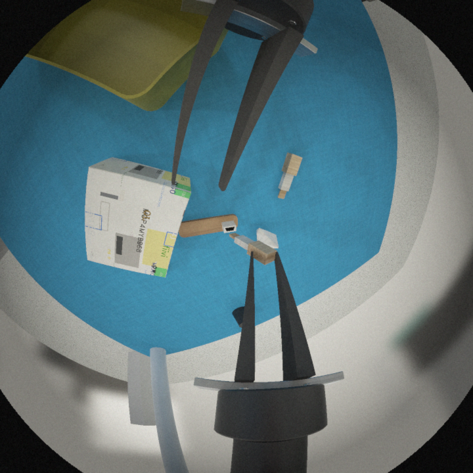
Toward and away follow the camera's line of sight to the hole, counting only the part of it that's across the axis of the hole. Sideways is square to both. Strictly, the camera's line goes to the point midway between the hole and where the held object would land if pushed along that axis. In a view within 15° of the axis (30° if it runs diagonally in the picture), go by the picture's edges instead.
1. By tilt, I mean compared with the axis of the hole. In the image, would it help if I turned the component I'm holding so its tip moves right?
Yes

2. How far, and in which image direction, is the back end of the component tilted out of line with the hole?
25° to the right

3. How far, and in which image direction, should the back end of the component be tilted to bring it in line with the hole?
25° to the left
